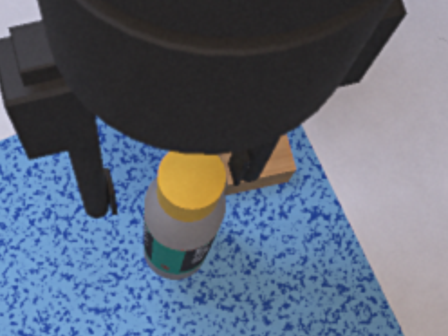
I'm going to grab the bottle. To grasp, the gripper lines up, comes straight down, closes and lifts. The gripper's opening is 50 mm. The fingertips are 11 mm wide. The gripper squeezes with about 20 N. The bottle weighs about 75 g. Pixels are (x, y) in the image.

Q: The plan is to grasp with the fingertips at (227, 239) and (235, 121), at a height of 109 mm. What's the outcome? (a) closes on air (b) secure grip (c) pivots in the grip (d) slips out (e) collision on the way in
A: a
